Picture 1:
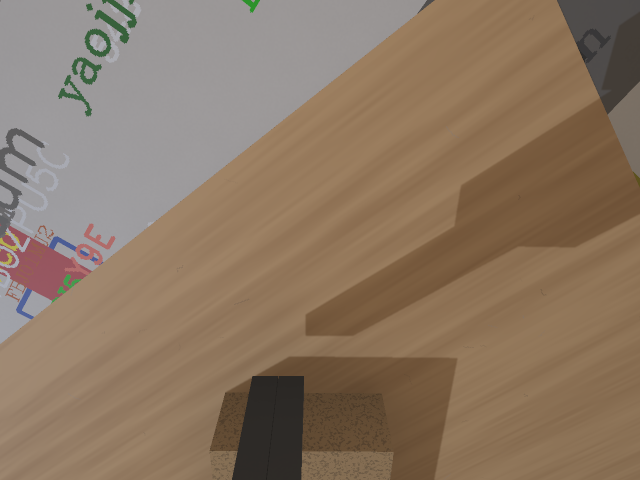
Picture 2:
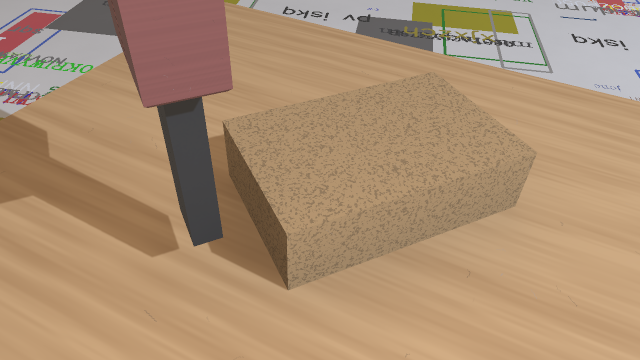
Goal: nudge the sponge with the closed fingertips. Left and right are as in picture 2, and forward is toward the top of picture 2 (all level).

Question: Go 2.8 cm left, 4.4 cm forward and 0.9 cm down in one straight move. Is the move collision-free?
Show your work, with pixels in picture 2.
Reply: Path of the gripper's tip: (201, 223) to (154, 158)
Height above the table: 1.8 cm to 0.9 cm
Nothing is in the way.
Answer: Yes
